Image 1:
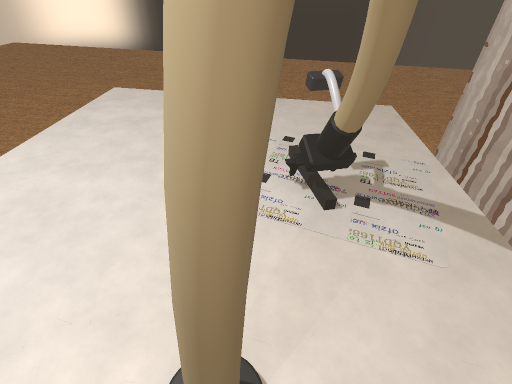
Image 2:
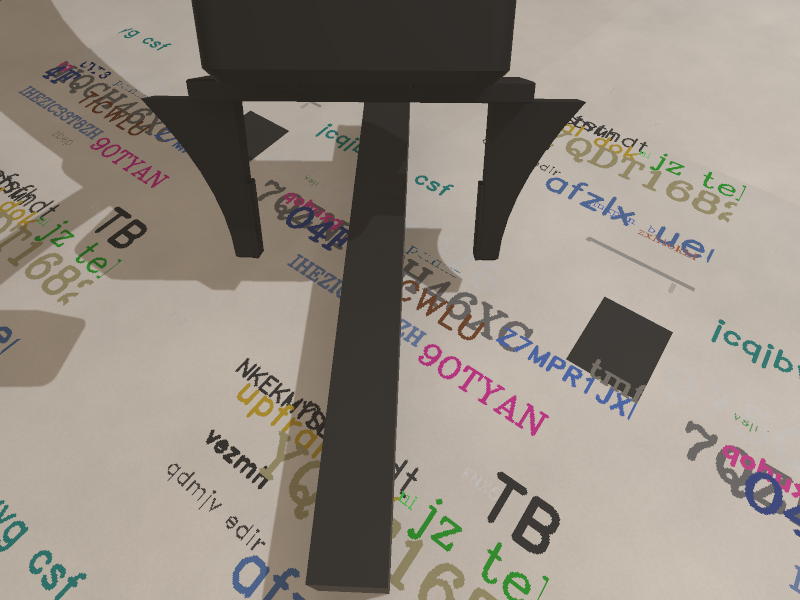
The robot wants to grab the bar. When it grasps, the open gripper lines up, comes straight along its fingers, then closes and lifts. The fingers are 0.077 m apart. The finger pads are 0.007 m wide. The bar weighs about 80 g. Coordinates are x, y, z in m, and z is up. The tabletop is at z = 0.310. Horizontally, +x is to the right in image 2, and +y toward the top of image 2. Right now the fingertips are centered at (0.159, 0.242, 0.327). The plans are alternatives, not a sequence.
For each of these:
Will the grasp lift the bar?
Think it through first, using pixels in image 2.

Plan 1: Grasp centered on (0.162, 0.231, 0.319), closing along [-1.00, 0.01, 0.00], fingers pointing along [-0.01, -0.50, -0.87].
Open fingertips: (269, 290) and (480, 293)
Their height above the table: 0.009 m
Way in: clear.
The fingers overlap it by 0.017 m from their tips.
Width at the pads: 0.020 m
Once gripped, the pads press on it head-on.
Weight: about 80 g
Center of mass: (375, 278)
The pads can hold that.
Answer: Yes.

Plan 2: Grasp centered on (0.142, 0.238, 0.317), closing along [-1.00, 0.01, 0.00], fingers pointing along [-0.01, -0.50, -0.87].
Open fingertips: (221, 280) and (425, 283)
Their height above the table: 0.007 m
Way in: clear.
The fingers overlap it by 0.020 m from their tips.
Width at the pads: 0.020 m
Once gripped, the pads press on it about 5° from head-on.
Weight: about 80 g
Center of mass: (375, 278)
The pads can hold that.
Answer: Yes.

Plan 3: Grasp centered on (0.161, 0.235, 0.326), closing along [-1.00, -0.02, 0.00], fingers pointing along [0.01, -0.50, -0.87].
Open fingertips: (264, 273) and (480, 270)
Their height above the table: 0.016 m
Way in: clear.
The fingers overlap it by 0.009 m from their tips.
Width at the pads: 0.019 m
Once gripped, the pads press on it head-on.
Weight: about 80 g
Center of mass: (375, 278)
The pads can hold that.
Answer: Yes.
